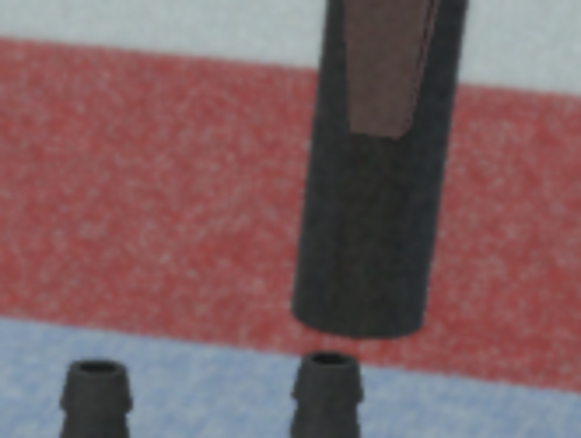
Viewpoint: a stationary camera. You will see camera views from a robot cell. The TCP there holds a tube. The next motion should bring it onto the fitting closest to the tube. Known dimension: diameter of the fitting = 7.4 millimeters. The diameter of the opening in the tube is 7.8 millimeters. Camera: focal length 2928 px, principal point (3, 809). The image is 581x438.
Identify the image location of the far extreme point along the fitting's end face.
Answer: (331, 350)
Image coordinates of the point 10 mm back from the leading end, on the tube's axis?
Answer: (369, 220)
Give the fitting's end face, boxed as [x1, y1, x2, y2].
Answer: [301, 350, 359, 368]
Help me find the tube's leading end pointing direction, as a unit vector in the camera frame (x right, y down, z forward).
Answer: [-0.07, 0.89, 0.46]
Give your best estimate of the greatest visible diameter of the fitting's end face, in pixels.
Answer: 58
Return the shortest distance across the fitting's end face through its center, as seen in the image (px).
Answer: 18
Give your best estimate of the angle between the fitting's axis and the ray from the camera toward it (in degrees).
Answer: 72
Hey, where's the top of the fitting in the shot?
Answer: (330, 359)
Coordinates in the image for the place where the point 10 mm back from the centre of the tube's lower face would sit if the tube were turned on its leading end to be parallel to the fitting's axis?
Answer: (364, 219)
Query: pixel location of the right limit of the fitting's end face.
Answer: (359, 361)
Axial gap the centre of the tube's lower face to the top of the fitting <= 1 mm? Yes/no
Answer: No
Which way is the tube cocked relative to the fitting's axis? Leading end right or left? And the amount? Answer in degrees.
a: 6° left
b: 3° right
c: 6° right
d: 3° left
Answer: d
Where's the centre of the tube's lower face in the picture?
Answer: (356, 319)
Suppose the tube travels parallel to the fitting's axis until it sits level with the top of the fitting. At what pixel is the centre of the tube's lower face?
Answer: (352, 372)
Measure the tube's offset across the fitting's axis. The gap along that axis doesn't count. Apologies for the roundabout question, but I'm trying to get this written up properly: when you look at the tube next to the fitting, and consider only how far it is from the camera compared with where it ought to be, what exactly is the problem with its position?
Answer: It's too close to the camera
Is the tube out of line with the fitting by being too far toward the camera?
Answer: Yes
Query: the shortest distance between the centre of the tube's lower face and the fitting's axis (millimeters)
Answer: 4
